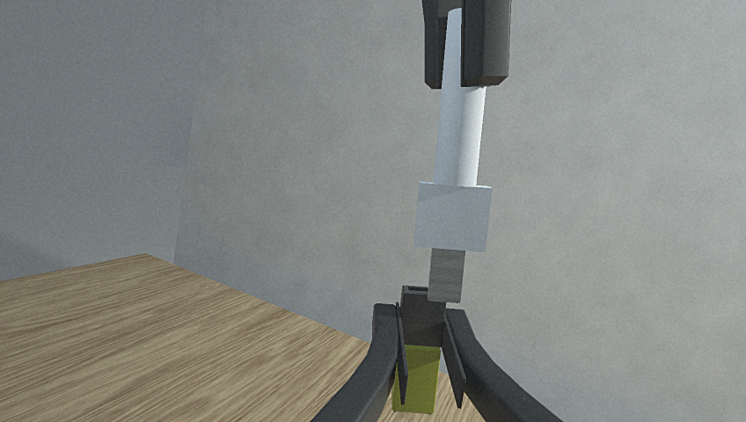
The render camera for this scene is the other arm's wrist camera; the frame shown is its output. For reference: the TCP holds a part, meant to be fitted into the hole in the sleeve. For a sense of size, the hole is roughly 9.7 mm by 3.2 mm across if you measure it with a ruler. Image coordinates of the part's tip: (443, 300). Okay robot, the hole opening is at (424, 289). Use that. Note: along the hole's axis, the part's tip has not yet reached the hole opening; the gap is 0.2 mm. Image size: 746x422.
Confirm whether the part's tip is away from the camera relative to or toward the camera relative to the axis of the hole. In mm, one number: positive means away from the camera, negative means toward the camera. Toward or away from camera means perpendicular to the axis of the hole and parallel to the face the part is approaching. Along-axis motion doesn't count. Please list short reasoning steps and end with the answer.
Tip at (443, 300), hole at (424, 289)
Gap along the axis ≈ 0.2 mm
Pushed straight in, it lands at (443, 301)
Its miss has a component of 9.0 px toward the camera
Scale that way ≈ 1.13 px/mm
Offset = 9.0 / 1.13 = 8.0 mm
=> -8.0

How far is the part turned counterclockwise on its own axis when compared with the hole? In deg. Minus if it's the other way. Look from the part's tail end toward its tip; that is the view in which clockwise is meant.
-4

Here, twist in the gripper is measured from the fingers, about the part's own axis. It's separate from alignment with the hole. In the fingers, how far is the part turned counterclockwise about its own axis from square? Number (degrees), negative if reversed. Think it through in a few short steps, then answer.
Across its tip, its midline runs from (428, 299) to (458, 301)
Square in the fingers, that would run from (430, 301) to (456, 299)
So it's rolled about 27° clockwise
=> -27

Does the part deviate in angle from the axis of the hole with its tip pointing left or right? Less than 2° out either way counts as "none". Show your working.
Tip at (443, 300)
50 mm back along its center line: (460, 120)
If it were straight, that would be at (463, 120)
The difference has a component of 3.3 px left
At about 3.84 px/mm, that's 3.3 / 3.84 = 0.9 mm
Its tail end leans asin(0.9 / 50) = 1° that way, so its tip points right
=> none

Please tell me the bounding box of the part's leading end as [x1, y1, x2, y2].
[427, 297, 459, 303]

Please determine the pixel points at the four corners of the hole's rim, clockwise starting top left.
(407, 286), (439, 289), (441, 292), (408, 290)

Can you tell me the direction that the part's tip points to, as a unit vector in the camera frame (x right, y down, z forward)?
[-0.07, 0.99, 0.14]

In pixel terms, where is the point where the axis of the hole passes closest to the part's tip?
(424, 288)

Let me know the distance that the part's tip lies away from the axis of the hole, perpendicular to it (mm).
9.9 mm
